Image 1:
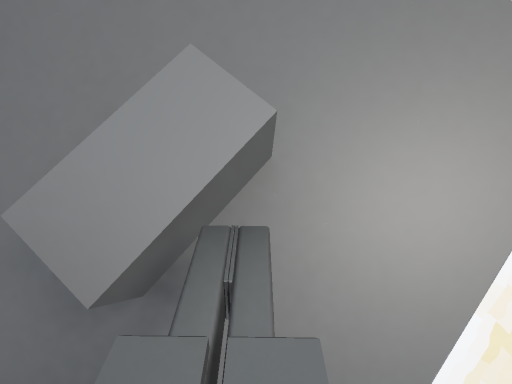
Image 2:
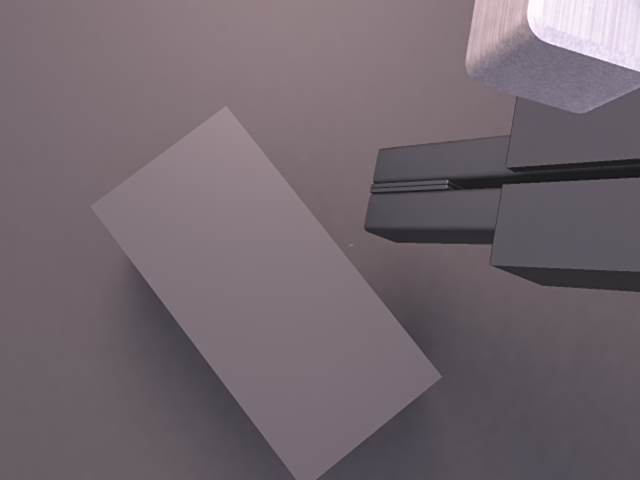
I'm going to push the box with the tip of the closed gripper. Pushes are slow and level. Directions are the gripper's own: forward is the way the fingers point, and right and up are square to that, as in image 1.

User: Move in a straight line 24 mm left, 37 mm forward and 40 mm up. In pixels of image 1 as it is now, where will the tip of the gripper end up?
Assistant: [189, 130]

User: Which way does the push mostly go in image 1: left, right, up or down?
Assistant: up

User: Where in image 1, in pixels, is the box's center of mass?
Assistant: [164, 180]

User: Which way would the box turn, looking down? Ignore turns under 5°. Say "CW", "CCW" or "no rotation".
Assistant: CCW

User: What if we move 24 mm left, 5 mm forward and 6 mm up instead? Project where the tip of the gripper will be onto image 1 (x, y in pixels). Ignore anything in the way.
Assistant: [182, 224]

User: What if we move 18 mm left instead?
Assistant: [196, 242]

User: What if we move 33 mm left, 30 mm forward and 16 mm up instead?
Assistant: [174, 180]

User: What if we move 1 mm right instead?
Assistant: [238, 242]

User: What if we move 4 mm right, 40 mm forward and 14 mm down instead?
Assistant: [248, 219]
